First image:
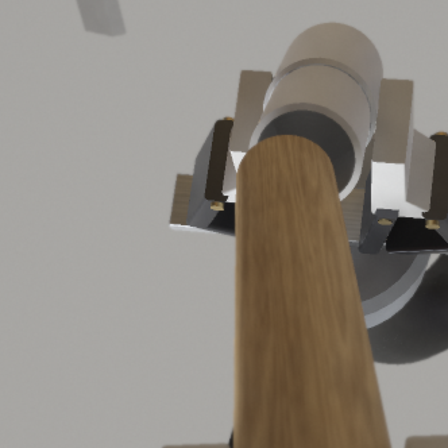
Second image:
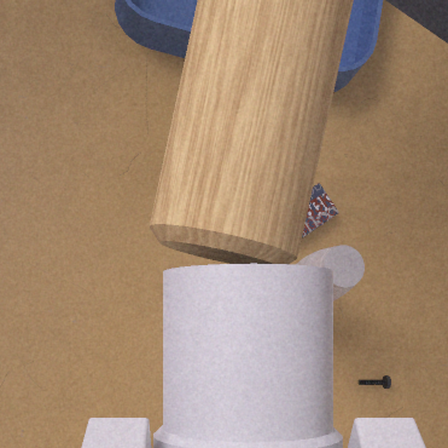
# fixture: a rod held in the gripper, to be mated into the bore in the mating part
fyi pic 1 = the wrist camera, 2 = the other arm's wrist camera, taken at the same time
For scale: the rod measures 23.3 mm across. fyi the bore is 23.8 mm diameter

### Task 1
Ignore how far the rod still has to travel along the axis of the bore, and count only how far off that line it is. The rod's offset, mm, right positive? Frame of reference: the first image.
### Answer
-3.1 mm

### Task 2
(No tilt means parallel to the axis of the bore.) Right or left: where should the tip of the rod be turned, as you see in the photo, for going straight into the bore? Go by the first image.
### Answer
right

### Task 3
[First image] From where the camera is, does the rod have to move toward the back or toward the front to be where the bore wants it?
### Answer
front
